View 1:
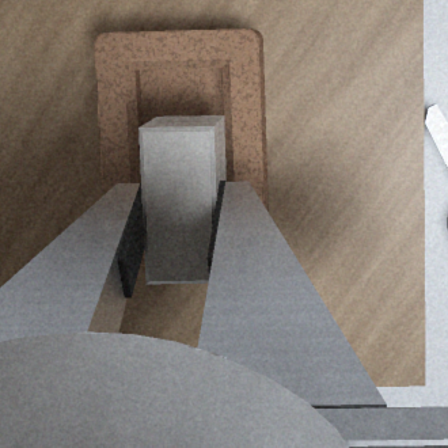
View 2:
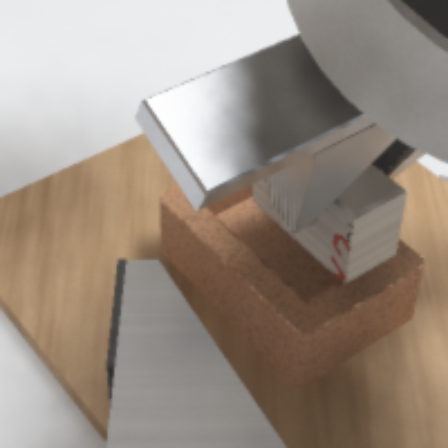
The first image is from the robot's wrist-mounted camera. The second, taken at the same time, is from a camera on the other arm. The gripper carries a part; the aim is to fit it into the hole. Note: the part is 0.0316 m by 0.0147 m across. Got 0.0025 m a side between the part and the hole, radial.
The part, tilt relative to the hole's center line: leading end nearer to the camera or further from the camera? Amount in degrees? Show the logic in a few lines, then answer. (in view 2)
Leading end at (321, 229)
10 mm back along its center line: (325, 197)
If it were straight, that would be at (325, 197)
The difference has a component of 0.0 px further from the camera
At about 3.1 px/mm, that's 0.0 / 3.1 = 0.0 mm
Its back end leans asin(0.0 / 10) = 0° that way
So: 0°
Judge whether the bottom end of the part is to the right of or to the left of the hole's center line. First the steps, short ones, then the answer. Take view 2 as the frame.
Leading end at (321, 229), hole at (288, 227)
Gap along the axis ≈ 3.4 mm
Pushed straight in, it lands at (320, 240)
Its miss has a component of 33.6 px to the right
Scale that way ≈ 4.42 px/mm
Offset = 33.6 / 4.42 = 7.6 mm
So: Right
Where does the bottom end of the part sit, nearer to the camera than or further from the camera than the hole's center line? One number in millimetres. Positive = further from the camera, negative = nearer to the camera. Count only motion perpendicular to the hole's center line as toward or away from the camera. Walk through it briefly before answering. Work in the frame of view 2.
View 2: leading end at (321, 229), hole at (288, 227)
View 1: leading end at (194, 185), hole at (180, 150)
Let g be the gap along the axis, d the offset away from view 2's camera, and s the offset to the right in view 2
s ≈ 7.6 mm
In view 2 it looks 0.1 mm out along the axis: 0.72 g + 0.7 d - 0.02 s = 0.1
In view 1 it looks 3.5 mm out along the axis: 0.23 g - 0.97 d - 0.05 s = 3.5
Solving: g = 3.4 mm, d = -3.2 mm
So: -3.2
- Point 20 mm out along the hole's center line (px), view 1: (164, 166)
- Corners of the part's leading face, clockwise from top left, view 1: (162, 120), (220, 118), (225, 250), (167, 251)
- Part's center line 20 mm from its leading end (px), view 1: (179, 206)
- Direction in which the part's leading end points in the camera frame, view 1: [0.01, -0.12, 0.99]
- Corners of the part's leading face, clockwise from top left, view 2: (257, 204), (300, 182), (389, 256), (345, 282)
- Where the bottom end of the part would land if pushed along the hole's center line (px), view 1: (196, 182)
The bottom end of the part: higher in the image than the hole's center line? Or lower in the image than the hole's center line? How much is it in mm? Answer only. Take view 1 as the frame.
Lower, 7.5 mm
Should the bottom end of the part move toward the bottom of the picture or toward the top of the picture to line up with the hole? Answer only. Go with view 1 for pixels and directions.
Up
